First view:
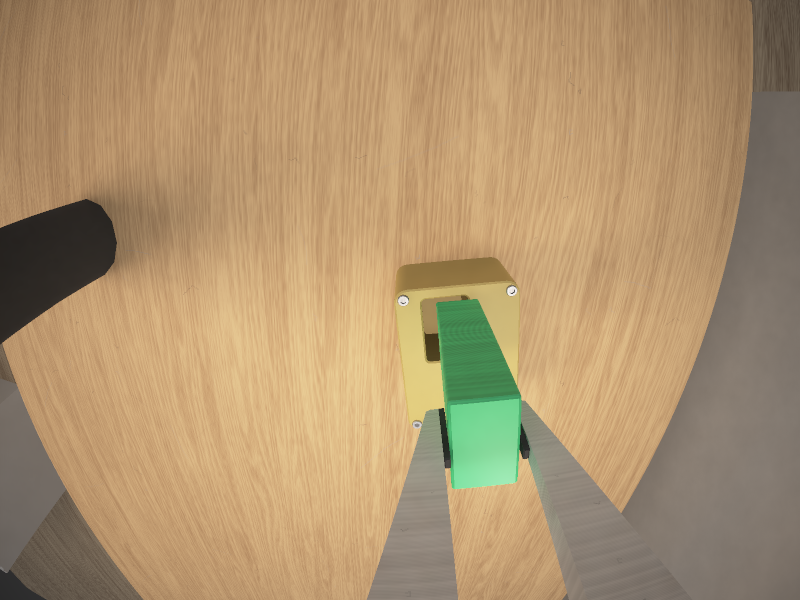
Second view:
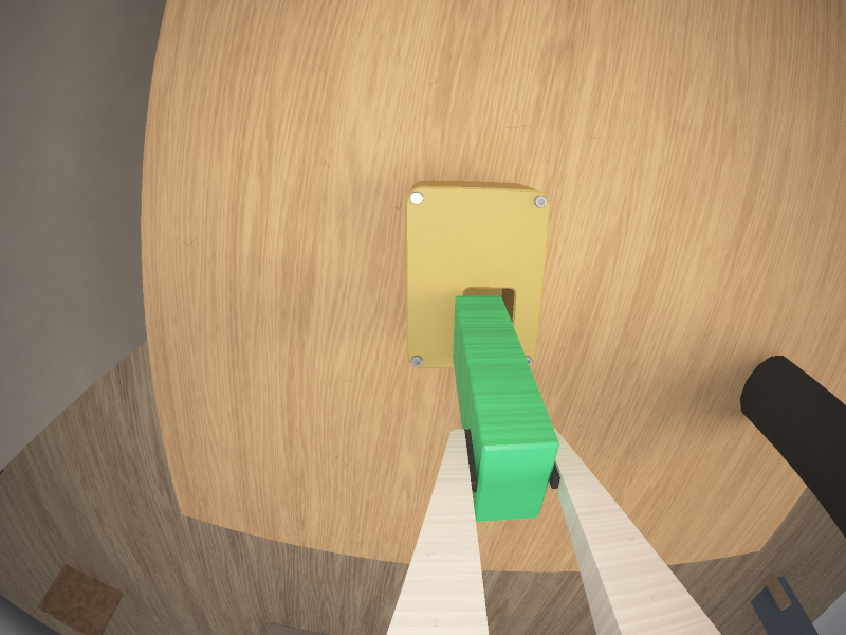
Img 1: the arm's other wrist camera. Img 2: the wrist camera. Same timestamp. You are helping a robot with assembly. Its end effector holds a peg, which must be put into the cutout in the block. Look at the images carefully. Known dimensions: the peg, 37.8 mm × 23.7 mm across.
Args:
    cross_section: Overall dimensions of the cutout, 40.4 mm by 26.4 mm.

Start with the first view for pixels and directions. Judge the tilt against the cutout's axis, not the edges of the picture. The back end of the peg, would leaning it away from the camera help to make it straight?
Yes
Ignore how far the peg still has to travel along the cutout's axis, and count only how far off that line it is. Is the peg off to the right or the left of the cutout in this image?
The right
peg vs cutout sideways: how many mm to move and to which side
6.6 mm, left
